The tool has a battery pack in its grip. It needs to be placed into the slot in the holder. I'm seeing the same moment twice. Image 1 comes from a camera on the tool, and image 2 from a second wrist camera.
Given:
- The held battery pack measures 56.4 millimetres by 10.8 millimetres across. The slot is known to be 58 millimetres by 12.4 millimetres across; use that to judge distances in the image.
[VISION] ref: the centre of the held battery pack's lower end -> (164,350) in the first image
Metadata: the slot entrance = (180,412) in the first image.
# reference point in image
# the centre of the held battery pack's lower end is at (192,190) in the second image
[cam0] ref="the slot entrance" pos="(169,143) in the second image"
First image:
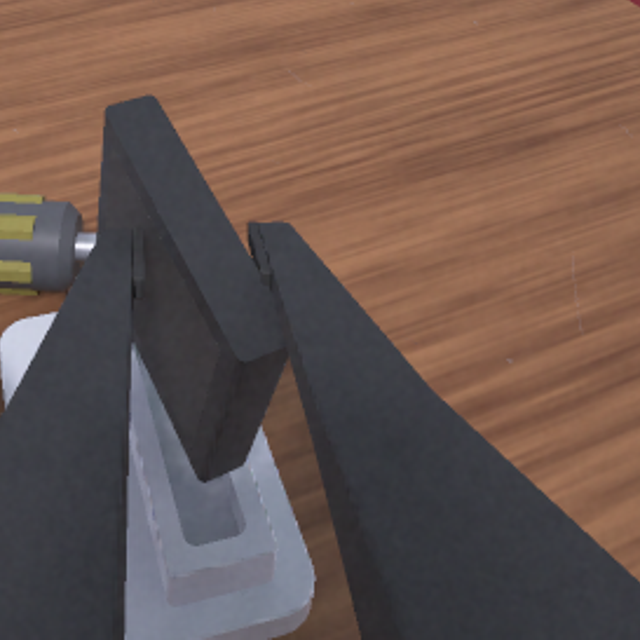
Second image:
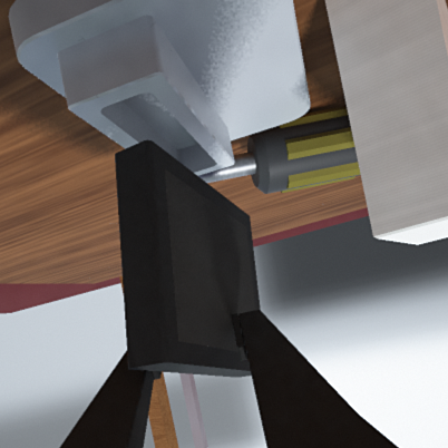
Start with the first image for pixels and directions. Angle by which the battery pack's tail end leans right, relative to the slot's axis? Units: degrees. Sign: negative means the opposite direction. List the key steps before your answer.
Leading end at (164,350)
50 mm back along its center line: (191,215)
If it were straight, that would be at (162,174)
The difference has a component of 28.7 px right
At about 5.62 px/mm, that's 28.7 / 5.62 = 5.1 mm
Its tail end leans asin(5.1 / 50) = 6° that way, so its leading end points left
Answer: 6

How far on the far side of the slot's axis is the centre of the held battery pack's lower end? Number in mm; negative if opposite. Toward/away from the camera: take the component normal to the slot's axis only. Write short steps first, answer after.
The first image: leading end at (164,350), slot at (180,412)
The second image: leading end at (192,190), slot at (169,143)
Let g be the gap along the axis, d the offset away from the first image's camera, and s the offset to the right in the first image
s ≈ -3.3 mm
In the first image it looks 12.4 mm out along the axis: 0.57 g + 0.82 d + 0.01 s = 12.4
In the second image it looks 13.4 mm out along the axis: 0.93 g + 0.36 d + 0.01 s = 13.4
Solving: g = 11.7 mm, d = 7.0 mm
Answer: 7.0

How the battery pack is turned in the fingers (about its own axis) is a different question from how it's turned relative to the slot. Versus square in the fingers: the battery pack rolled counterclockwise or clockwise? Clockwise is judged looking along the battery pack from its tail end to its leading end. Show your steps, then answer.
Across its leading end, its midline runs from (142,359) to (187,342)
Square in the fingers, that would run from (139,350) to (189,351)
So it's rolled about 23° counterclockwise
Answer: counterclockwise

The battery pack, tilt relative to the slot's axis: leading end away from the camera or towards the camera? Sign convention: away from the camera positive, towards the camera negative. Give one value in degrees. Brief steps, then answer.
Leading end at (164,350)
50 mm back along its center line: (191,215)
If it were straight, that would be at (162,174)
The difference has a component of 36.0 px towards the camera
At about 3.81 px/mm, that's 36.0 / 3.81 = 9.4 mm
Its tail end leans asin(9.4 / 50) = 11° that way, so its leading end points away from the camera
Answer: 11

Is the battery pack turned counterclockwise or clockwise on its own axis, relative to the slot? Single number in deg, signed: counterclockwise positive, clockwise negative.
12

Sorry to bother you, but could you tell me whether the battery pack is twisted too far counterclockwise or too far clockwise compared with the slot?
Counterclockwise
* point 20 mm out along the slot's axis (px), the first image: (180,352)
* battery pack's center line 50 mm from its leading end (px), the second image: (209,369)
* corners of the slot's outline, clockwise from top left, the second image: (96,110), (149,90), (218,165), (182,176)
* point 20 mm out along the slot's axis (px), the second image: (185,217)
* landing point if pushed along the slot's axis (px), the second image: (184,149)
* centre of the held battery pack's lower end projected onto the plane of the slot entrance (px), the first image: (165,384)

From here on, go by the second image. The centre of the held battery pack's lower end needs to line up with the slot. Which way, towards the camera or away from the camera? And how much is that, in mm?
towards, 6.9 mm

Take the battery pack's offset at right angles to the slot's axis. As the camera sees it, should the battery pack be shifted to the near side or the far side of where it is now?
the near side

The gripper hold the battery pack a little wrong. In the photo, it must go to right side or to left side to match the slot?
Left side

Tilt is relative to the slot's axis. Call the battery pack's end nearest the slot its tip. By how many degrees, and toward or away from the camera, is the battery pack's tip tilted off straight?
11 degrees, away from the camera.

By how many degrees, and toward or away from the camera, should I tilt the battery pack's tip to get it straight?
11 degrees, toward the camera.
